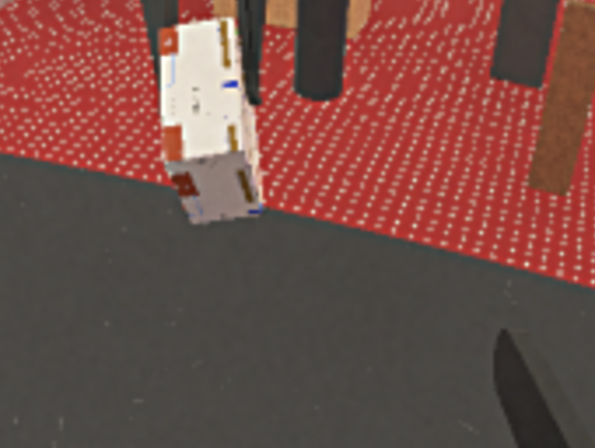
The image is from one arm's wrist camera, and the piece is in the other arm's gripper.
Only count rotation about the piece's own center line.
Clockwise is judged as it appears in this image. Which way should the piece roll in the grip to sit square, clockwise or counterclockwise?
counterclockwise

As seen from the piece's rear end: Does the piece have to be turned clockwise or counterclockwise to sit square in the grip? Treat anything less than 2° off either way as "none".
clockwise

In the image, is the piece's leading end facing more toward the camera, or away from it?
toward

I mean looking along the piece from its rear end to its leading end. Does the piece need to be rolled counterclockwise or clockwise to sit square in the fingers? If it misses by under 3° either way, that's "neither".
clockwise
